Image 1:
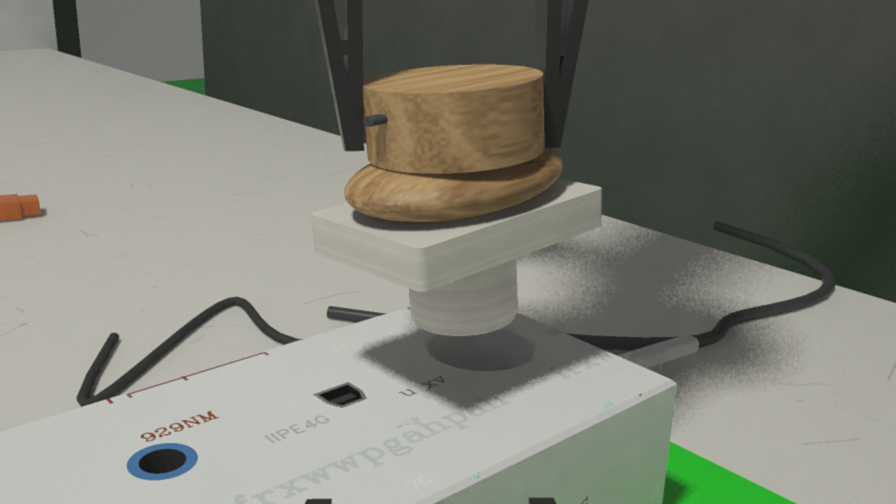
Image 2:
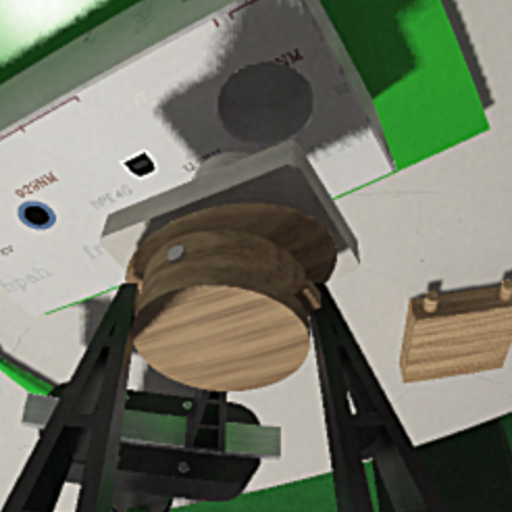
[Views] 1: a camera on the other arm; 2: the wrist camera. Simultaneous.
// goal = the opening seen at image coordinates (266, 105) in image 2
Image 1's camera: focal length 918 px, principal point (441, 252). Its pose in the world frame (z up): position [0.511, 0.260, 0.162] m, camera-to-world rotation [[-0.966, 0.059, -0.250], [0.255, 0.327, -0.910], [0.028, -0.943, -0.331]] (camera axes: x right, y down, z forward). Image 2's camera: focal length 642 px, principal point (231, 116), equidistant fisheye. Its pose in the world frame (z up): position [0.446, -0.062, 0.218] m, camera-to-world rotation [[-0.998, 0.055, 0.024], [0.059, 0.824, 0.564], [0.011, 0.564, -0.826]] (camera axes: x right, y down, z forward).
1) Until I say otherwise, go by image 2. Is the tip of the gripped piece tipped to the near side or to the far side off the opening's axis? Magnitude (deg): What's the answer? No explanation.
2° to the far side

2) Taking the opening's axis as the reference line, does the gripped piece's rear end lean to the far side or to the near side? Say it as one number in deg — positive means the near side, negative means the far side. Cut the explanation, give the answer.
2

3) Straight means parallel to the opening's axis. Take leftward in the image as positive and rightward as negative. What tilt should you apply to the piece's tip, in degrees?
5°

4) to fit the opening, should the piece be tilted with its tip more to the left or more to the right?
left

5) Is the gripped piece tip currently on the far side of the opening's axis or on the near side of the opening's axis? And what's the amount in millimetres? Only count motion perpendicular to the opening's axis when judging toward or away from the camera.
16.4 mm to the far side

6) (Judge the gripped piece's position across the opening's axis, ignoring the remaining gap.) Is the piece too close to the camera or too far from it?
Too far

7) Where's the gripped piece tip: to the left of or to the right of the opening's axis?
left

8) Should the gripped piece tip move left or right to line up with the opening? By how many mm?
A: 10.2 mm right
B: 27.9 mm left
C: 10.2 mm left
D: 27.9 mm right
A

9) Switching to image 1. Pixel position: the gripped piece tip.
(464, 314)

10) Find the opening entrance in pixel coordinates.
(480, 345)

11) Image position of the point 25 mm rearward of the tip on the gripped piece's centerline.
(459, 217)

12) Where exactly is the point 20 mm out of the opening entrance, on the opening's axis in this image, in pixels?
(484, 276)

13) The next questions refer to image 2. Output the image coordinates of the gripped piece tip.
(236, 185)

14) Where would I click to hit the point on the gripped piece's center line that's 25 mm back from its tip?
(230, 245)

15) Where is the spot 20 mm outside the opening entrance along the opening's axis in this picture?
(270, 145)

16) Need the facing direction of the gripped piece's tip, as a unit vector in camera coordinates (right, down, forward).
[0.07, -0.54, 0.84]

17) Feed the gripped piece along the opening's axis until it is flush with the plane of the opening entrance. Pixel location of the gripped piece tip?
(235, 151)

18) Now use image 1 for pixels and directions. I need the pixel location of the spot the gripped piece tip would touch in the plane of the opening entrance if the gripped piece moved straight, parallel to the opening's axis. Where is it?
(462, 376)
